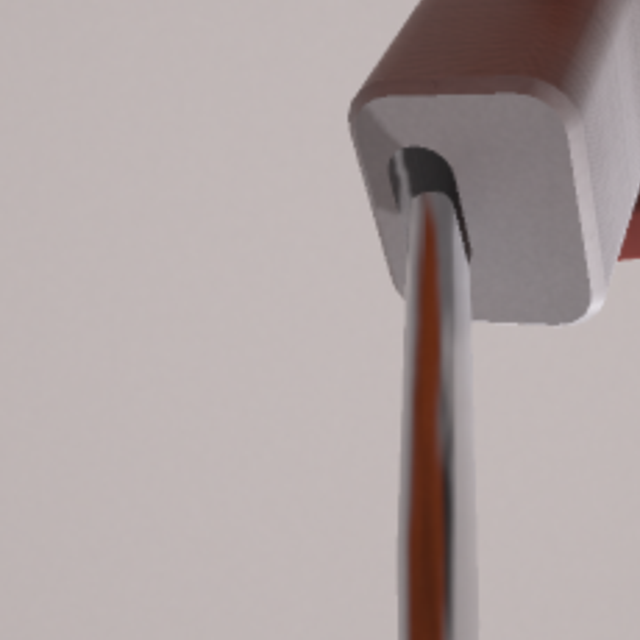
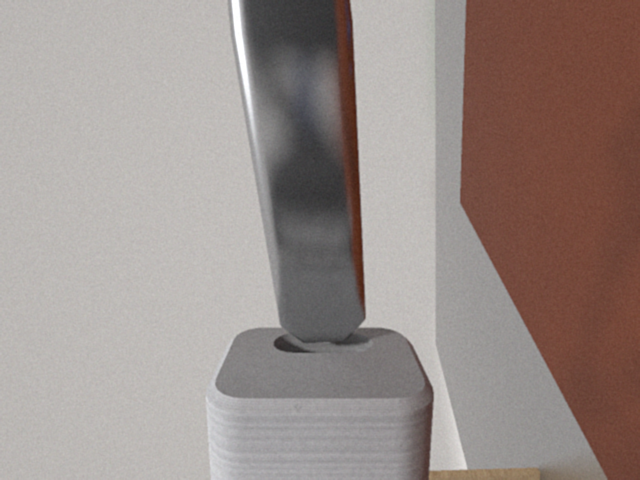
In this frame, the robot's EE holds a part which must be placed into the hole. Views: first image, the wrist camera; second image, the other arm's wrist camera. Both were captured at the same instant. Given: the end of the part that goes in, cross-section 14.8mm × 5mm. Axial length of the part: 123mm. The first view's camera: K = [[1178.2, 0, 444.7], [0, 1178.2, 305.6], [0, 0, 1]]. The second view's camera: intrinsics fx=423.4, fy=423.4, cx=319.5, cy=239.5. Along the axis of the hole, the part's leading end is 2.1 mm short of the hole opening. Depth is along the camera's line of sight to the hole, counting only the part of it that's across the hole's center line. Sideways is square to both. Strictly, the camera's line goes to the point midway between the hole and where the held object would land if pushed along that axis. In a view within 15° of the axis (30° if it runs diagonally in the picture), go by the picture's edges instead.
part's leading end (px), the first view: [440, 221]
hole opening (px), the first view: [430, 212]
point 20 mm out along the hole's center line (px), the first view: [371, 325]
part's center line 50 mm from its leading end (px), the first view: [439, 607]
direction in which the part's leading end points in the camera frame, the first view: [0.00, -0.69, 0.73]
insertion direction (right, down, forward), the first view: [0.29, -0.64, 0.71]
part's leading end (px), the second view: [324, 336]
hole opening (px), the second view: [323, 342]
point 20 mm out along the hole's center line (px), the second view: [323, 233]
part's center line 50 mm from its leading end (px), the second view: [289, 12]
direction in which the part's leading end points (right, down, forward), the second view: [0.09, 0.88, 0.47]
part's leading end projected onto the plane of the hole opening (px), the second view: [324, 347]
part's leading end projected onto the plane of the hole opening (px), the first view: [445, 210]

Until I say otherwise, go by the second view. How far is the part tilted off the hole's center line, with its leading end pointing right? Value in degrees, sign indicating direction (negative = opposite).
5

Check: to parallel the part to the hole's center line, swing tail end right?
yes

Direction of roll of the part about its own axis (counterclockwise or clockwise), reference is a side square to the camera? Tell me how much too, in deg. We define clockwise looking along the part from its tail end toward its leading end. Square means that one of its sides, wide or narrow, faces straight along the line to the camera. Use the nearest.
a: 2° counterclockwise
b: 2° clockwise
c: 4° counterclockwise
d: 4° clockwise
d

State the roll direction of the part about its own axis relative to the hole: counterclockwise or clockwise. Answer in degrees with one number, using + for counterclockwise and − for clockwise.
-1

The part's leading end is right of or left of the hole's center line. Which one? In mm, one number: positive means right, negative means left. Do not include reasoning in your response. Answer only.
0.2

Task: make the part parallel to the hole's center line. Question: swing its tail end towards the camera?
no

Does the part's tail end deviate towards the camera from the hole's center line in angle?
yes

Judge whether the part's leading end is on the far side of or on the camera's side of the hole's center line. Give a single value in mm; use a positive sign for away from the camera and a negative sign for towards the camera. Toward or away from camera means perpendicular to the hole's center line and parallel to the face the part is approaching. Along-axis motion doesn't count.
-1.9

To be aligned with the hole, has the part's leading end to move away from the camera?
yes
